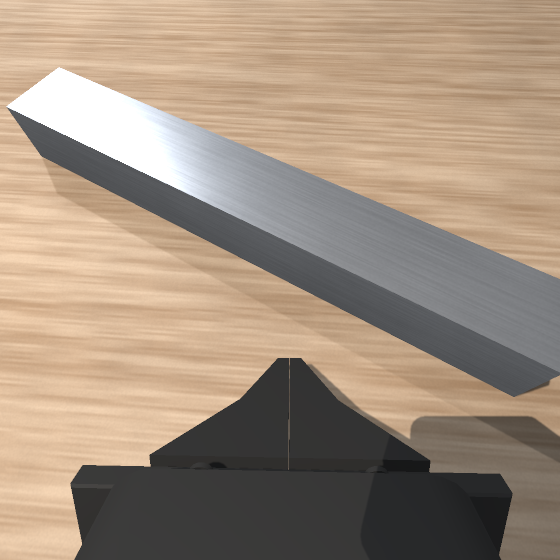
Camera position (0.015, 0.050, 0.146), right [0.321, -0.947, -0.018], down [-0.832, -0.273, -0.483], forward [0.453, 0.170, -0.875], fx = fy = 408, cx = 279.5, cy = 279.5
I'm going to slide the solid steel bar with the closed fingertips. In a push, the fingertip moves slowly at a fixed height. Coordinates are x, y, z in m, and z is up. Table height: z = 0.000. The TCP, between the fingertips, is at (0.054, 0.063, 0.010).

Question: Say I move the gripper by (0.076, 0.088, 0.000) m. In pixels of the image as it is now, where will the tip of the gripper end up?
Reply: (158, 157)

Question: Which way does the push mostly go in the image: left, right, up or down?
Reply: up

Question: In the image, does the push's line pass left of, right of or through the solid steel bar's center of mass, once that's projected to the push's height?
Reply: Left of it

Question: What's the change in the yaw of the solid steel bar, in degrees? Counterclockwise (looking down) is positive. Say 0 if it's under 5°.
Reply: -10

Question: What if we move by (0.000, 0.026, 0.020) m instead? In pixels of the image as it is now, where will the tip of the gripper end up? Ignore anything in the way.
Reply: (210, 324)

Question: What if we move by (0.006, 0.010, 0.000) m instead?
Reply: (268, 343)
